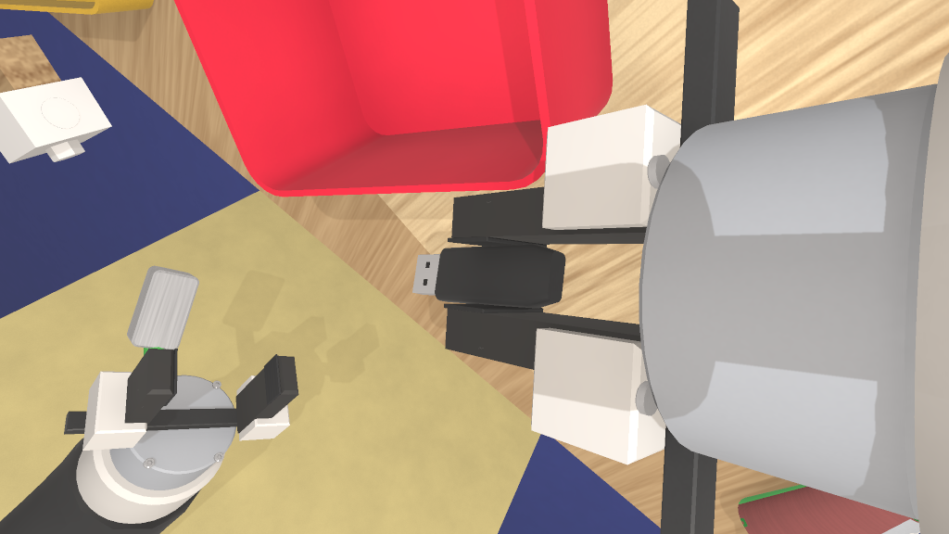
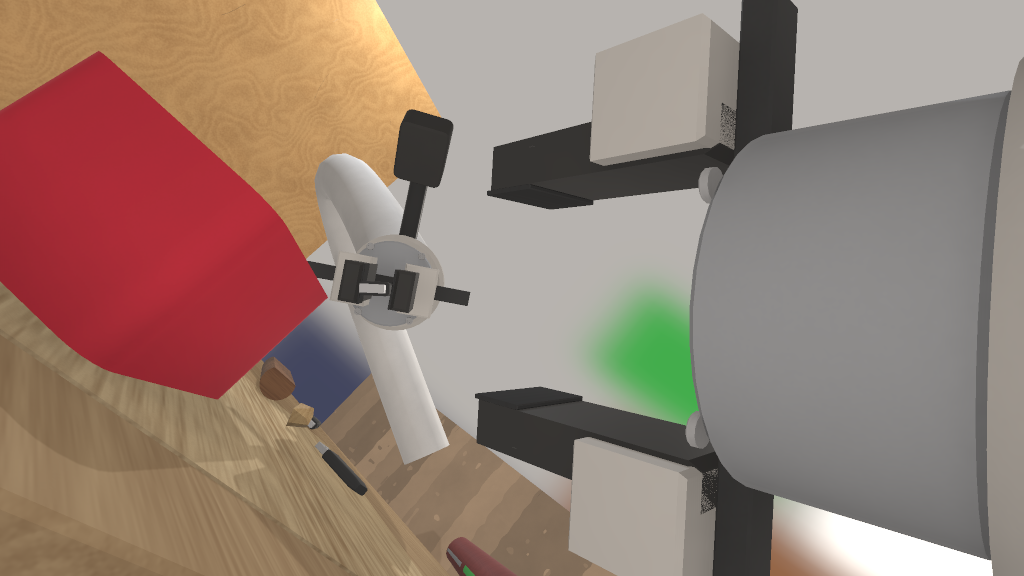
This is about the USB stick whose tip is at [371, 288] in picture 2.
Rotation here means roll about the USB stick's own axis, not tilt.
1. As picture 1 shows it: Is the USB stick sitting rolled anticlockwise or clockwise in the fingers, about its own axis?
Clockwise
